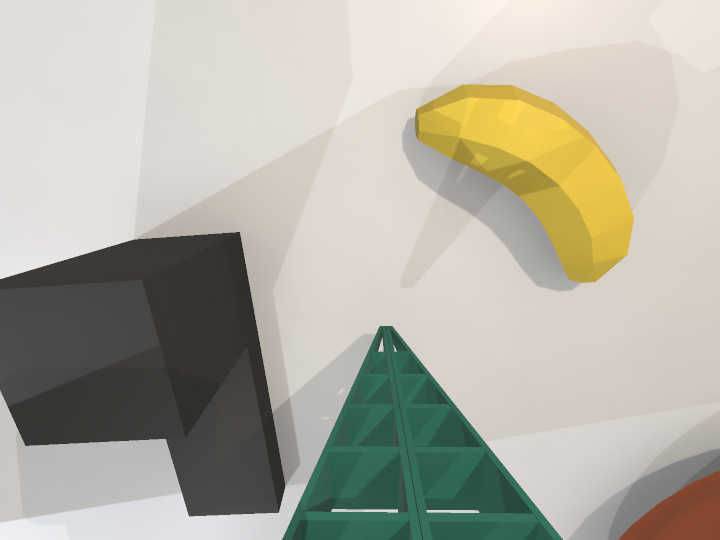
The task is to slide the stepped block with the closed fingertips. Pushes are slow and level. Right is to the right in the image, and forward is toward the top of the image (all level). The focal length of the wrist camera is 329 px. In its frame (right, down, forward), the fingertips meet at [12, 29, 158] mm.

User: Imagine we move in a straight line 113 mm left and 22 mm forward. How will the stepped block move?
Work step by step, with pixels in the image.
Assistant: The push goes from [385, 330] to [144, 285].
In the image, it goes mostly left.
The center of mass is at [180, 360]. Projected to the push's height, it's at [195, 344].
The push's line passes above the center of mass.
Pushing left, above the center of mass, turns it counterclockwise.
Answer: It slides, and turns counterclockwise by about 35° (seen from above).

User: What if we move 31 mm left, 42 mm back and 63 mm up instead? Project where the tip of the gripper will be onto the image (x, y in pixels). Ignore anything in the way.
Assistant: [302, 528]
